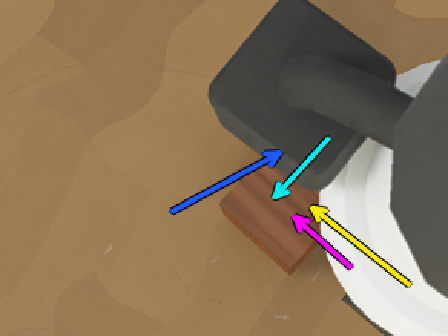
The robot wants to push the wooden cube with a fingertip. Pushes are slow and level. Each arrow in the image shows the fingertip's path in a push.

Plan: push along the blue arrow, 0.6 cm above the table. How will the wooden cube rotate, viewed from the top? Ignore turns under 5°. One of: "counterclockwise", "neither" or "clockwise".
clockwise
